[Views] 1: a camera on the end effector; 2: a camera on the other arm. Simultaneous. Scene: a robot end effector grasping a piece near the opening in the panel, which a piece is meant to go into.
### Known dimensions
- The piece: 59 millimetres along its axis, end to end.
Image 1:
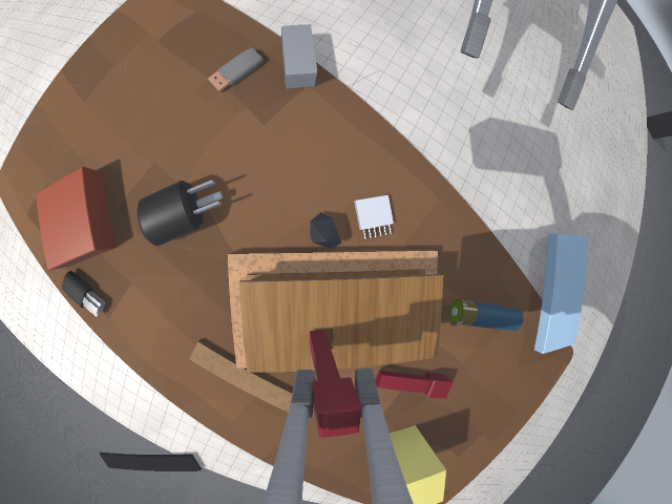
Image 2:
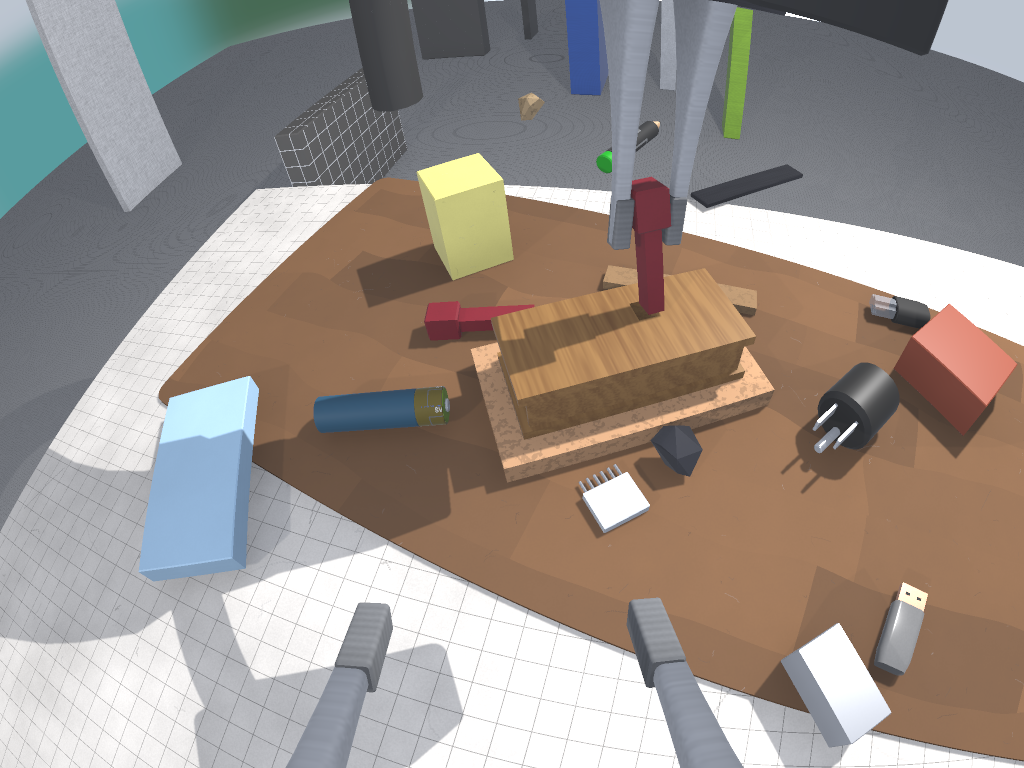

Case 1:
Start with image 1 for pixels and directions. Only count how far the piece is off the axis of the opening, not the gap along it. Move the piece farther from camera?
Yes
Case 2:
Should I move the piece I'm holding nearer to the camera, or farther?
I should move it farther.
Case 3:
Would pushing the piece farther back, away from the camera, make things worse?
No
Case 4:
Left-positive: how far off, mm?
3.5 mm
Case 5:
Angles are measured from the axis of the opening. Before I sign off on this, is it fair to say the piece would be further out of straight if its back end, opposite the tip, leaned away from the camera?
Yes
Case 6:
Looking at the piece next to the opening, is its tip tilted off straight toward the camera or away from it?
Its tip is tilted off toward the camera.
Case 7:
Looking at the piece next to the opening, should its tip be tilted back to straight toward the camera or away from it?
Its tip should be tilted back away from the camera.
